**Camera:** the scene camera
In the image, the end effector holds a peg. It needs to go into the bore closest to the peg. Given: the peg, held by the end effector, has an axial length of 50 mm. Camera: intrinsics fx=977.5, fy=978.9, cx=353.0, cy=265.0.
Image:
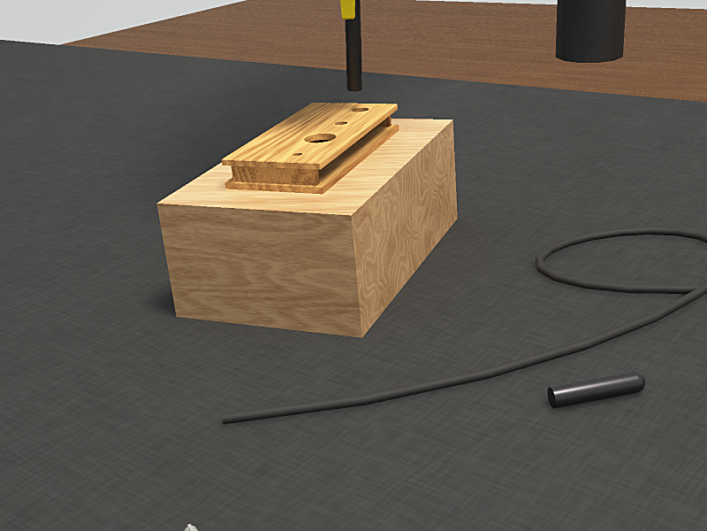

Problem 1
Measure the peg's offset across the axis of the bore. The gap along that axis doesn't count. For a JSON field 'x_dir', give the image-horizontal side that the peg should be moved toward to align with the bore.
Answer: right
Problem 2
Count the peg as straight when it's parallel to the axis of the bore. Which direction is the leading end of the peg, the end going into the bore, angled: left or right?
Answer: left
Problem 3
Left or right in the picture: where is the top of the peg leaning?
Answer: Right
